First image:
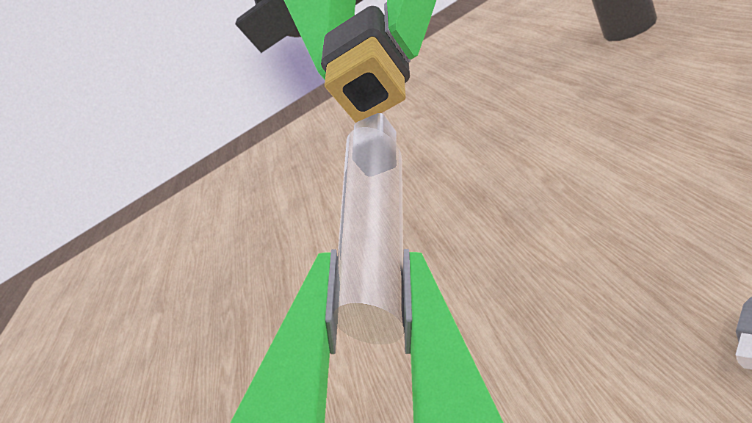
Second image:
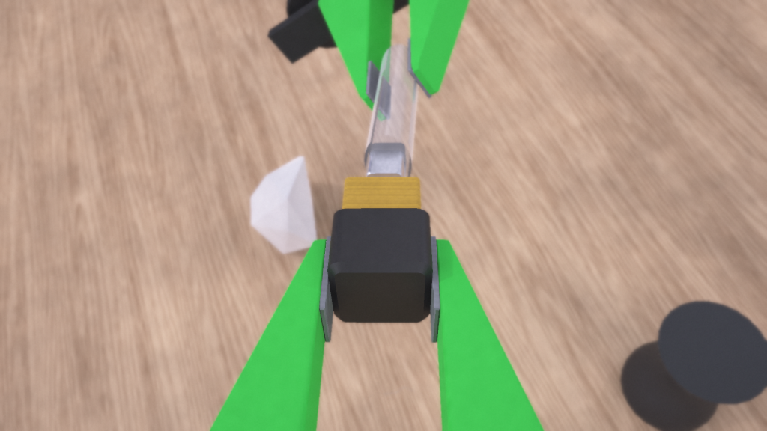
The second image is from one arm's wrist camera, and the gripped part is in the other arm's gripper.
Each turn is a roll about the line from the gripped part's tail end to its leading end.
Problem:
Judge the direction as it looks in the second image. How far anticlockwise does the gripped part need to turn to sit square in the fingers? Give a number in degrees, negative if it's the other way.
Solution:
29
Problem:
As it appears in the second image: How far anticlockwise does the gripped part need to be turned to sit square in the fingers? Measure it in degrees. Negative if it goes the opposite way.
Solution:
29
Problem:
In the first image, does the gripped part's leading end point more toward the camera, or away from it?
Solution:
Away
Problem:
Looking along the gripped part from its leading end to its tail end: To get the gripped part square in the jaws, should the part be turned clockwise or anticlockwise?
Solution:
Anticlockwise
